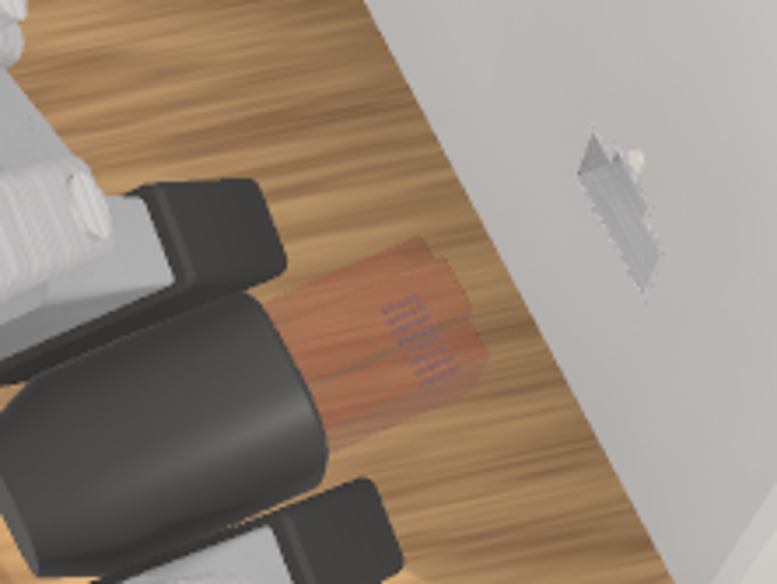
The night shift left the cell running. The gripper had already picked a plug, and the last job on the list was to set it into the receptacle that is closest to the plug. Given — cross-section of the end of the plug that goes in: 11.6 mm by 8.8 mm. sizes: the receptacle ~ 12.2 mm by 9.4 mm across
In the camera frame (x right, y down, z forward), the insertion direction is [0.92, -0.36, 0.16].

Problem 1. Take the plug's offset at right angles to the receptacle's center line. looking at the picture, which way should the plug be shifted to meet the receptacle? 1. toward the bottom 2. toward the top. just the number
2
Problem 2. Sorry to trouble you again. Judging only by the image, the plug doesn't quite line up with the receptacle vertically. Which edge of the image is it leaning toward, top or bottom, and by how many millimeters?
Bottom, 2.6 mm
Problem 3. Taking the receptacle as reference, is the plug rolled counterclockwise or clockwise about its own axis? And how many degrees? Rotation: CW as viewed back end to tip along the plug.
2° clockwise
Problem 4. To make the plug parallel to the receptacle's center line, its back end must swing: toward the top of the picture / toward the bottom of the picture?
up
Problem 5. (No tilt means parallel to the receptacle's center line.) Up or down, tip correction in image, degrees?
Down 3°
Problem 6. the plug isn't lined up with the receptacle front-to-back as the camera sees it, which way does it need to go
back, away from the camera
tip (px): (450, 311)
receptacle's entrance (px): (618, 213)
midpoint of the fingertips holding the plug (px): (198, 426)
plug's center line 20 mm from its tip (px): (226, 410)
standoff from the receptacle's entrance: 17.8 mm
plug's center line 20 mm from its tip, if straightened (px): (220, 398)
